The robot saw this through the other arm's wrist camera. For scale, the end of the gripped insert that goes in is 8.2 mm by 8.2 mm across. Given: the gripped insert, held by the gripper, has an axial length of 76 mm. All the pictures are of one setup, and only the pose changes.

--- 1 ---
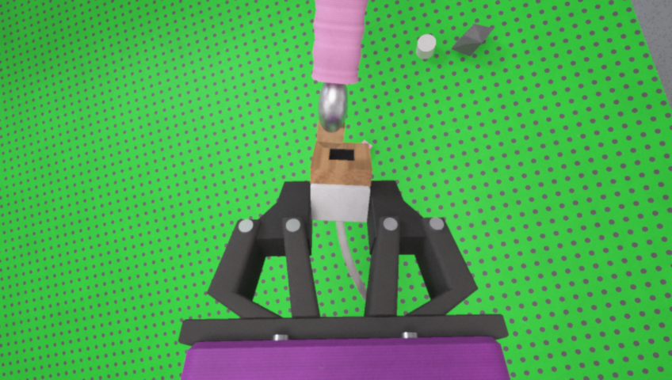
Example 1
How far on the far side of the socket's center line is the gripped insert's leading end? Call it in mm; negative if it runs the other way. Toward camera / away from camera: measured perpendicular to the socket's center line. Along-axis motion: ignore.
-8.9

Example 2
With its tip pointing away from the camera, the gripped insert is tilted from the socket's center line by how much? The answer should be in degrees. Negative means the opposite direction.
+4

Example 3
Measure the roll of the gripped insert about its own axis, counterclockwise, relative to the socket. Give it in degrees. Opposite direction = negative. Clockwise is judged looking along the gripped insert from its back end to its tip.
+1

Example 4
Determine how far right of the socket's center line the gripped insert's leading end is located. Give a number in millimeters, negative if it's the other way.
-4.2
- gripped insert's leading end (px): (329, 145)
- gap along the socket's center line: 7.5 mm

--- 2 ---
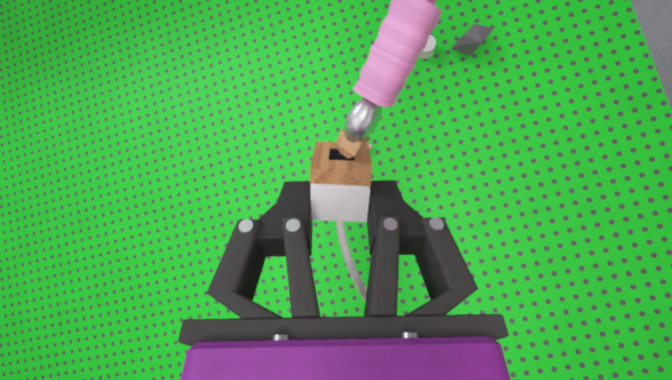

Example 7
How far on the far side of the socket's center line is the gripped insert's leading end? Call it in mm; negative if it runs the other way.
-2.0

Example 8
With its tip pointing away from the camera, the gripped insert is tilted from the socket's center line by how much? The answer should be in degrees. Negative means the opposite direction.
0

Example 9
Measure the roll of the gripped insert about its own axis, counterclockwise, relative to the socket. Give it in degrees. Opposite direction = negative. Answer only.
-27

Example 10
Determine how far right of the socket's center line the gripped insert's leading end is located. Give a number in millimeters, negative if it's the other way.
+1.6
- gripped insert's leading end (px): (346, 154)
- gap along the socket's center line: 1.0 mm

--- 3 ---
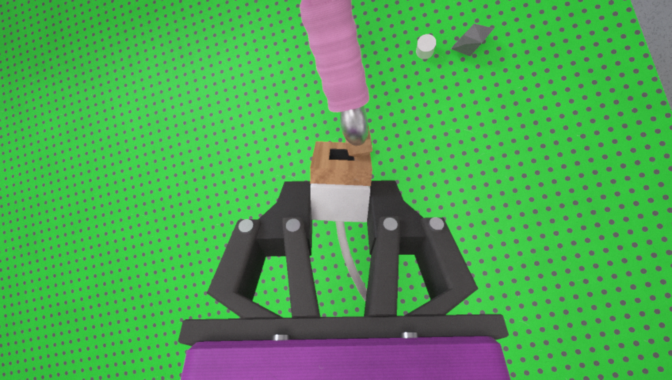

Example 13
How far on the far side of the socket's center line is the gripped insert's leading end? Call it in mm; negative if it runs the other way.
0.0

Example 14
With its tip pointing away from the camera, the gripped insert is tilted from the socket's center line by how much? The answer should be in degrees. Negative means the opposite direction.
+13

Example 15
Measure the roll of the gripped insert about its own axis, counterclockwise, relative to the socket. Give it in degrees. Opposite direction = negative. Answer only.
0

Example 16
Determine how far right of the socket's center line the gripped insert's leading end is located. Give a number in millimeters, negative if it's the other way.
+7.2
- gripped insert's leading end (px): (361, 153)
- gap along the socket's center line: 1.0 mm

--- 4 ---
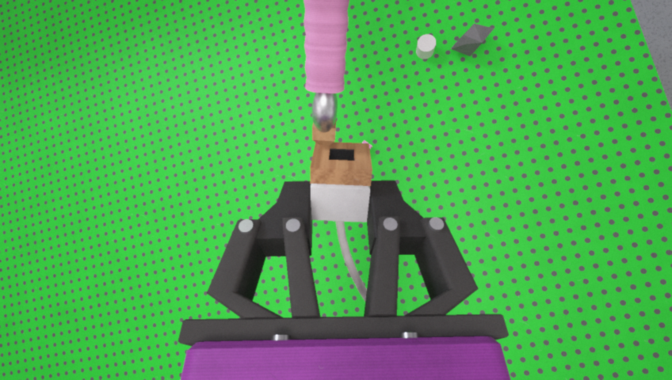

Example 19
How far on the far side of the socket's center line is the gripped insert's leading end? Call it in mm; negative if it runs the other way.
+7.0

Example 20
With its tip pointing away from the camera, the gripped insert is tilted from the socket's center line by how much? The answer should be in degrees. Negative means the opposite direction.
+7

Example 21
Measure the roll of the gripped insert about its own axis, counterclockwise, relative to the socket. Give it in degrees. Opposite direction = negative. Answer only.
0

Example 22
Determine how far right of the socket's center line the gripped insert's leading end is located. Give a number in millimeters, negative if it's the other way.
-6.6
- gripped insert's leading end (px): (324, 142)
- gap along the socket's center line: 1.2 mm

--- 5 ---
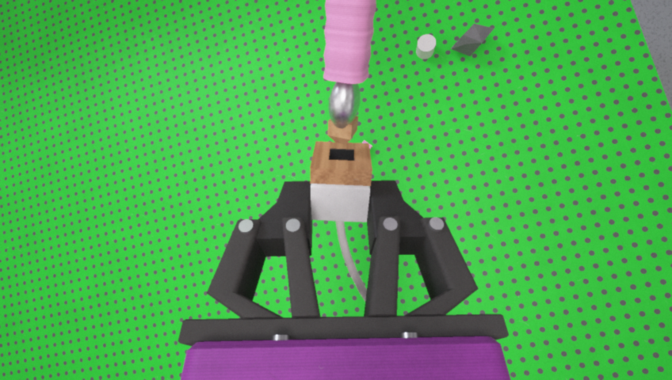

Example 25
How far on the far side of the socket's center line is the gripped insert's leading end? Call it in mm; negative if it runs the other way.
+0.2

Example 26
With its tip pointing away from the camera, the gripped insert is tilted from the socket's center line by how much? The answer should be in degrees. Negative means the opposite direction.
+2

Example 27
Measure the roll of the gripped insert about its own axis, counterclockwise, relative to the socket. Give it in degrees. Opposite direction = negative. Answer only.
-16

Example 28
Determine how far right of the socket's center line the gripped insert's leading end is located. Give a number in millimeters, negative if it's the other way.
-0.1
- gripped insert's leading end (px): (342, 141)
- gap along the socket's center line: 5.0 mm

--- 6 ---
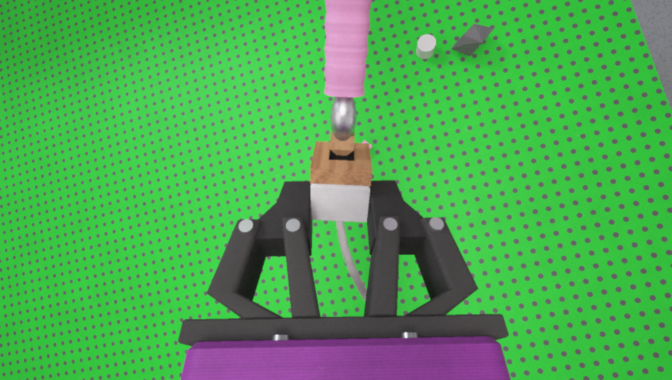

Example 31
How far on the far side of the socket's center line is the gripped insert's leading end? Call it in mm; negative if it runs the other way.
0.0

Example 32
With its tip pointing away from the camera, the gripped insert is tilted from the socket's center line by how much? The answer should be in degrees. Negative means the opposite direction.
0

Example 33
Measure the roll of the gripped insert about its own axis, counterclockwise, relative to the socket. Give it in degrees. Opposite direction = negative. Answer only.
0

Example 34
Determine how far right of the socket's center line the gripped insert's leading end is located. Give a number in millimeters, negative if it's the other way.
0.0
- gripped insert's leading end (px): (341, 153)
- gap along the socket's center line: 0.5 mm

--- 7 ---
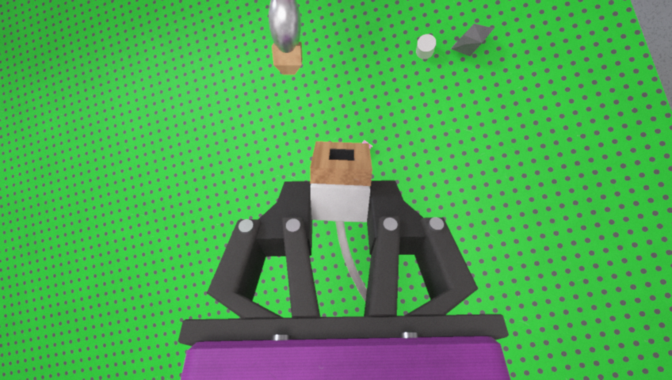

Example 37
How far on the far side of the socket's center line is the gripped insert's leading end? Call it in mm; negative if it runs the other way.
+1.8

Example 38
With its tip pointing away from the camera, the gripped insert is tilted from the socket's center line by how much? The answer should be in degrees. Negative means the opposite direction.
+1

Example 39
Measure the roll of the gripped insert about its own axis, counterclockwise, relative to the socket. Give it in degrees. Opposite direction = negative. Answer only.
+5

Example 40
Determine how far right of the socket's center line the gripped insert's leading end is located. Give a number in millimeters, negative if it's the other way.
-17.3
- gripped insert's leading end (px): (289, 73)
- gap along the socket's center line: 27.3 mm

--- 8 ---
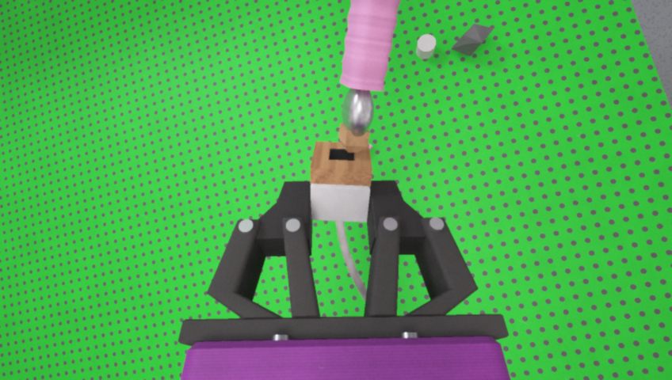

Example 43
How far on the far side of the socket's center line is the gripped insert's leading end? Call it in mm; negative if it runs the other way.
-0.6

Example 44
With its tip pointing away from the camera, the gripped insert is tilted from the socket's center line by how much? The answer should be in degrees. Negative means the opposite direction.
-6

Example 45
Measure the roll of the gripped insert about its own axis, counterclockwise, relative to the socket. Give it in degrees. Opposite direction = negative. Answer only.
+18

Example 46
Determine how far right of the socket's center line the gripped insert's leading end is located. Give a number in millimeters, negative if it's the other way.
+3.3
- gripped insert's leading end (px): (351, 150)
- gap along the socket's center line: 2.0 mm
